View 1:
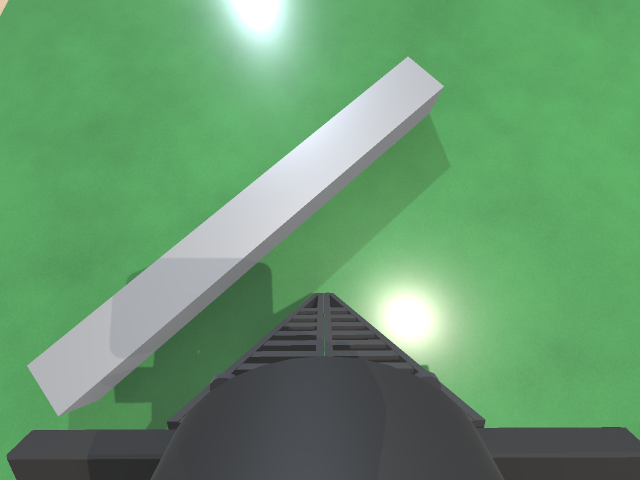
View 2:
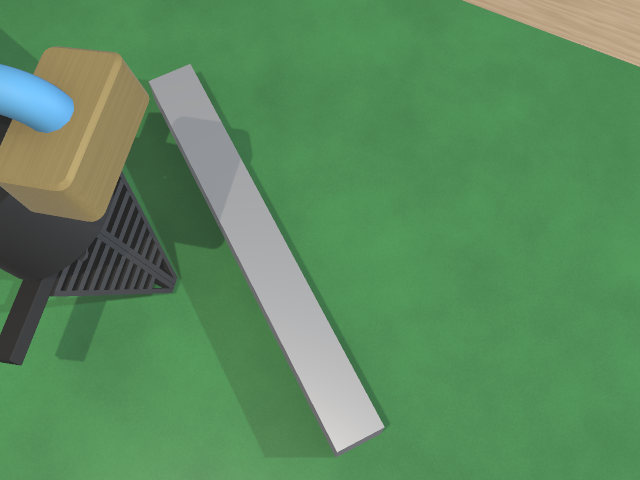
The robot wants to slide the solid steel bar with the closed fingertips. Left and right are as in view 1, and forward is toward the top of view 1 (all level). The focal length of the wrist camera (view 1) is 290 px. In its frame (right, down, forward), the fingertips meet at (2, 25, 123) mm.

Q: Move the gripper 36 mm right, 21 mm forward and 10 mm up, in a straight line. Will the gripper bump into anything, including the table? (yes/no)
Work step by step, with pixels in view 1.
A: Path of the gripper's tip: (323, 298) to (412, 244)
Height above the table: 5 mm to 15 mm
Nothing is in the way.
Answer: no
